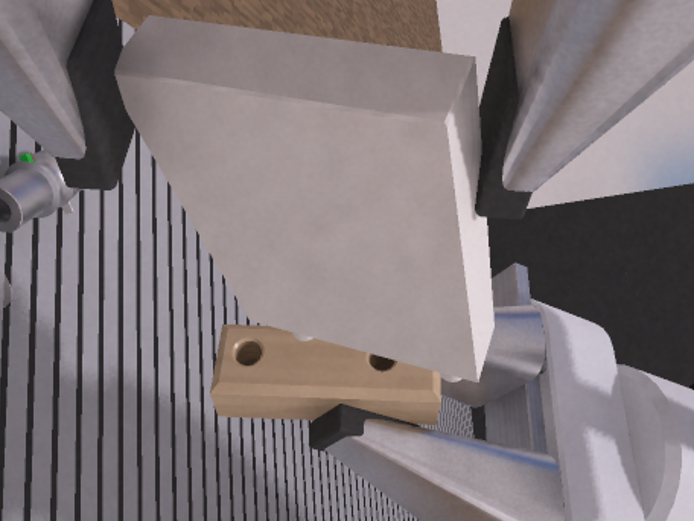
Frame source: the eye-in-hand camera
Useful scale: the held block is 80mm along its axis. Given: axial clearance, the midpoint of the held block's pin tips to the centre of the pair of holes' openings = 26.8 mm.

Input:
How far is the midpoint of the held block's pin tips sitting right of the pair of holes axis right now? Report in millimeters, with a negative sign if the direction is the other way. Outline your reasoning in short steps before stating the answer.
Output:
Tip at (377,349), pair of holes at (315,354)
Gap along the axis ≈ 26.8 mm
Pushed straight in, it lands at (374,400)
Its miss has a component of 58.3 px right
Scale that way ≈ 4.15 px/mm
Offset = 58.3 / 4.15 = 14.0 mm
Final answer: 14.0
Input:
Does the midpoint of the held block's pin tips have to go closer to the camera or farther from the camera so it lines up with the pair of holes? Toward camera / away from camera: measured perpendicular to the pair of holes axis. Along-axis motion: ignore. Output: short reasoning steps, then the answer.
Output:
Tip at (377,349), pair of holes at (315,354)
Gap along the axis ≈ 26.8 mm
Pushed straight in, it lands at (374,400)
Its miss has a component of 48.5 px closer to the camera
Scale that way ≈ 3.91 px/mm
Offset = 48.5 / 3.91 = 12.4 mm
Final answer: farther
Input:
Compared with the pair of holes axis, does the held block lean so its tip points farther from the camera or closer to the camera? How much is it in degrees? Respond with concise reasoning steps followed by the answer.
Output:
If it were straight, the held block would be seen about 26° from end-on
It's seen about 28° from end-on
Its tail end leans 28 - 26 = 2° farther from the camera, so its tip points closer to the camera
Final answer: closer, 2 deg
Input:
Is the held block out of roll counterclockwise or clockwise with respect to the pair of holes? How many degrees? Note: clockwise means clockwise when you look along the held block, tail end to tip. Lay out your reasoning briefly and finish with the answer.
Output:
Across its tip, its midline runs from (294,326) to (466,373)
Matched to the pair of holes, that would run from (287,352) to (470,345)
So it's rolled about 18° clockwise
Final answer: clockwise, 18 deg
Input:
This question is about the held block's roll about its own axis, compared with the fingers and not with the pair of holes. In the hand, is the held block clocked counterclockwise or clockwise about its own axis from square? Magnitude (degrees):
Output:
clockwise, 18 deg
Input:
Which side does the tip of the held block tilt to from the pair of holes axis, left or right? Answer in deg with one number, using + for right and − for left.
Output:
10
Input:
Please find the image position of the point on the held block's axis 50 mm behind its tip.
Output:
(328,205)
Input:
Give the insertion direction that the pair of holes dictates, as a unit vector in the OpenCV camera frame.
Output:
[-0.03, 0.63, 0.77]
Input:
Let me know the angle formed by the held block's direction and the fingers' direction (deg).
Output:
13 deg
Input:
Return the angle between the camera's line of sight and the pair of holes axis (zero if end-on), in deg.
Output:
26 deg
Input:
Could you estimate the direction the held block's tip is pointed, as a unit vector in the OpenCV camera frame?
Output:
[0.15, 0.63, 0.76]
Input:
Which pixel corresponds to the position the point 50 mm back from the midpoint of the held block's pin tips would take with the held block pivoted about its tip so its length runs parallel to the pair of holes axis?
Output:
(384,205)
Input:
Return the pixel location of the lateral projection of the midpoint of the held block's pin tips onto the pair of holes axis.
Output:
(309,299)
